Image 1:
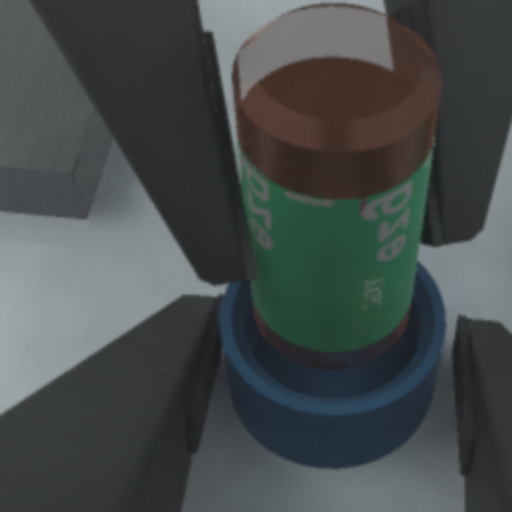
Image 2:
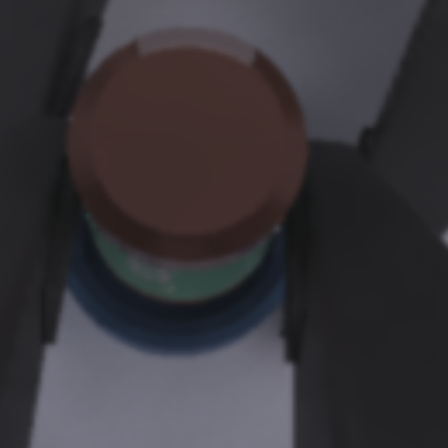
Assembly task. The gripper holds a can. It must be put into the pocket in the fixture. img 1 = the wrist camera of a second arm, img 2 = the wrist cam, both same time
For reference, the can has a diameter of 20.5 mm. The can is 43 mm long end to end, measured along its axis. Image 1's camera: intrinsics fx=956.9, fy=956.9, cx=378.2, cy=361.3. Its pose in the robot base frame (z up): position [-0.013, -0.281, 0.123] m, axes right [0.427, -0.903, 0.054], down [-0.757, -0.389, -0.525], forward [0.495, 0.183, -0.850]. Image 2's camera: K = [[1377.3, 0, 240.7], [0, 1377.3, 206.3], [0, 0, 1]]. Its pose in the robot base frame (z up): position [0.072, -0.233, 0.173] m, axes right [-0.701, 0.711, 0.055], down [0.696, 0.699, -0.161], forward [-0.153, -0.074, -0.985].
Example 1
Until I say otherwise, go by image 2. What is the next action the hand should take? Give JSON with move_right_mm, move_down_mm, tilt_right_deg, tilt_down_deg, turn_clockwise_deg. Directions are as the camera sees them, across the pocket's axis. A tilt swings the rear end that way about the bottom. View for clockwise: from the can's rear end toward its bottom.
{"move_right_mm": -0.3, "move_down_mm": 0.0, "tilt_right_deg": 0, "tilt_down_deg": 0, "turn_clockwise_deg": 0}
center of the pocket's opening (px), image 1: [333, 315]
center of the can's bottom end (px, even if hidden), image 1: [331, 312]
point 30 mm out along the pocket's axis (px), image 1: [337, 158]
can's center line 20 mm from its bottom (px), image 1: [334, 214]
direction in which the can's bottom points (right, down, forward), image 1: [-0.05, 0.53, 0.85]
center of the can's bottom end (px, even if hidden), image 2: [182, 215]
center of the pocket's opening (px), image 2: [179, 216]
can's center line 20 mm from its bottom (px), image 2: [184, 184]
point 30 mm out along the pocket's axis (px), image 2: [183, 167]
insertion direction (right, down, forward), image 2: [-0.06, 0.16, 0.99]
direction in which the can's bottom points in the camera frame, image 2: [-0.05, 0.16, 0.99]
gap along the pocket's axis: 1 mm
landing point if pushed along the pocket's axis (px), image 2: [182, 216]
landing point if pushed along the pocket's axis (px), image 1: [331, 316]

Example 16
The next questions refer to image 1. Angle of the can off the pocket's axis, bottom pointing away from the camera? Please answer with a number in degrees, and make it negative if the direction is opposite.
0
